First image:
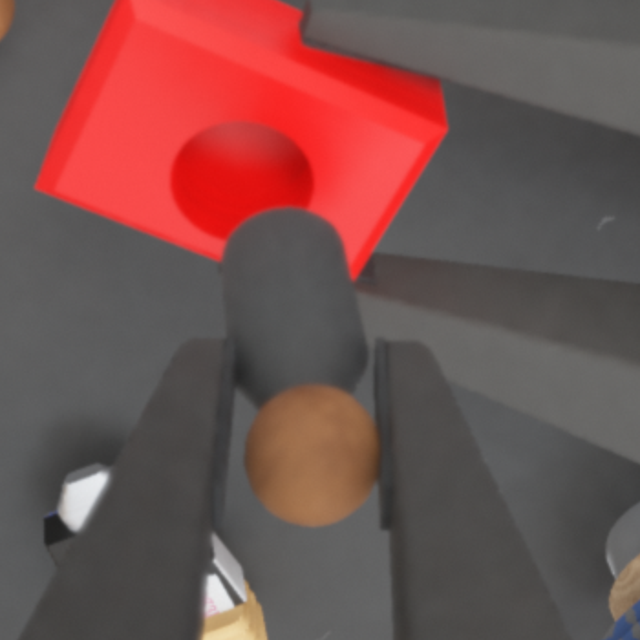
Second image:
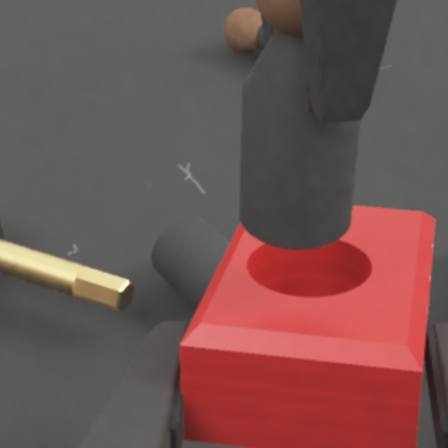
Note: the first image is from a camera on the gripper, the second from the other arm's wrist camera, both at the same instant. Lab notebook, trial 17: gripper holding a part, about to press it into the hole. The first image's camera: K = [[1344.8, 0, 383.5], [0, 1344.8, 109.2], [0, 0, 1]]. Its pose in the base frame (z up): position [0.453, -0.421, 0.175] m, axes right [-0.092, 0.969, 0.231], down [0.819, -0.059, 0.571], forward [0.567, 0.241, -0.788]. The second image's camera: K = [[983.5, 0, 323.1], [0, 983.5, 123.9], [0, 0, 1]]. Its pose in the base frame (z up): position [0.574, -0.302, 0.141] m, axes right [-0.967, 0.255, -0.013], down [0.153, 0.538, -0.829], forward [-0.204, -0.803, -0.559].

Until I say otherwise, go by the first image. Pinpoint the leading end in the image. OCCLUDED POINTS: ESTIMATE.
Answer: (283, 256)
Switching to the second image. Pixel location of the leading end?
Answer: (295, 219)
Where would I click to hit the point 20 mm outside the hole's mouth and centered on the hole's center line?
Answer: (313, 127)
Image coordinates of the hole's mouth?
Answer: (309, 264)
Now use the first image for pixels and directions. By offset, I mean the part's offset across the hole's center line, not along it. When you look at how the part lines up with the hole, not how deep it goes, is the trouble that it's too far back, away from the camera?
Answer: Yes
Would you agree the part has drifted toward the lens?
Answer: No
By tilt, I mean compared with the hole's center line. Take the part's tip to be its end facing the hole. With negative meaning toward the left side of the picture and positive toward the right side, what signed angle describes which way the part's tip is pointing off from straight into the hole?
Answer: -7°
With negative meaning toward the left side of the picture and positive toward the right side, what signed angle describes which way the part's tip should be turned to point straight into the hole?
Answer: +7°
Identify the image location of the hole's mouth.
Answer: (242, 183)
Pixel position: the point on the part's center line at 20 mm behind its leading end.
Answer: (300, 373)
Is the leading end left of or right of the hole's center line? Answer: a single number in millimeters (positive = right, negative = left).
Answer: 5.4
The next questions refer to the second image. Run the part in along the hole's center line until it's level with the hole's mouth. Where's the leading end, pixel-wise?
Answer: (293, 286)
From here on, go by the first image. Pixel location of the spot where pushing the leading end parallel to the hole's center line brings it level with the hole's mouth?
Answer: (285, 209)
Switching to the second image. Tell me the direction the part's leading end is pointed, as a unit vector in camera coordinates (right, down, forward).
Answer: [-0.06, 0.88, 0.46]
